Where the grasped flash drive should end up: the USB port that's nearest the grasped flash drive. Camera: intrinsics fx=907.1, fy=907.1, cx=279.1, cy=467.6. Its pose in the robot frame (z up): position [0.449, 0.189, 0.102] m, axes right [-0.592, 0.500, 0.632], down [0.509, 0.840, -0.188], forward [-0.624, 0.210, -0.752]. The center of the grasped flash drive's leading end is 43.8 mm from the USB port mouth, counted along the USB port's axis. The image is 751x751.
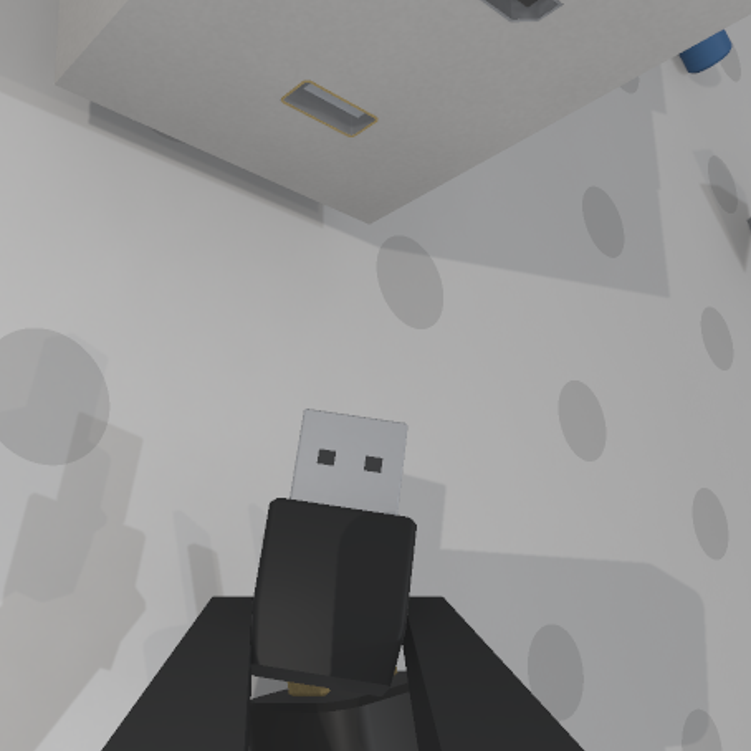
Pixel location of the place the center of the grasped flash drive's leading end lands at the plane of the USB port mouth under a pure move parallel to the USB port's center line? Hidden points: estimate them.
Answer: (347, 95)
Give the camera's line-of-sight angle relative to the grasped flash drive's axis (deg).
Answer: 66 degrees
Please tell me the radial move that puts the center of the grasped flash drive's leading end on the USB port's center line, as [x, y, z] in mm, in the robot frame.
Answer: [-0.2, 0.2, -3.6]
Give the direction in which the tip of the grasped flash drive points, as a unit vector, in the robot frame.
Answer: [-0.78, -0.62, 0.00]
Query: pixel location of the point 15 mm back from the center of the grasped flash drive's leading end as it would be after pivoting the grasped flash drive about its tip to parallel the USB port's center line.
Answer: (357, 550)
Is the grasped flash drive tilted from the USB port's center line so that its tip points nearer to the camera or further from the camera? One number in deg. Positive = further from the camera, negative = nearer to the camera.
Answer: 8
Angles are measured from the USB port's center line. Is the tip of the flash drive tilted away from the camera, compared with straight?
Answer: Yes
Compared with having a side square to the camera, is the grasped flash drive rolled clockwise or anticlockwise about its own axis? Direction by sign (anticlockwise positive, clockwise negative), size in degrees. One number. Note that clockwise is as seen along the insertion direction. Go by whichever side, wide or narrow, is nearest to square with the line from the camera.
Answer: -2
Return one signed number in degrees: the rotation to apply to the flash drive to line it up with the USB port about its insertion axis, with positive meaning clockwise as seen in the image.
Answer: 39
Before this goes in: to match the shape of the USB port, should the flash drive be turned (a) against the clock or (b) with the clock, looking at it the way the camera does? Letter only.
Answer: b
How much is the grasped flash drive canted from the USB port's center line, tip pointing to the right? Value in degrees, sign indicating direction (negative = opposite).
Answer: 8
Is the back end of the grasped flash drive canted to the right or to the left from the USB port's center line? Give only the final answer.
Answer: left
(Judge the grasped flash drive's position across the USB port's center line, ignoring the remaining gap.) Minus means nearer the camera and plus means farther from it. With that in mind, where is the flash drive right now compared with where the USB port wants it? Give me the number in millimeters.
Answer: -2.8 mm
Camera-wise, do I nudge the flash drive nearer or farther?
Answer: farther
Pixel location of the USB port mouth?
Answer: (330, 109)
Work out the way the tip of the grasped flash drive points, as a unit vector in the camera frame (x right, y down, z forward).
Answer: [0.16, -0.92, 0.36]
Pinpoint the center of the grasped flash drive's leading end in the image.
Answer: (354, 422)
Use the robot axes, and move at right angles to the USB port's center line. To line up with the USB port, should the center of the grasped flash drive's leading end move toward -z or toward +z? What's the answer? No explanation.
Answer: -z
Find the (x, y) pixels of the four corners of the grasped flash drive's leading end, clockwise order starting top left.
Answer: (304, 407), (408, 422), (403, 438), (302, 423)
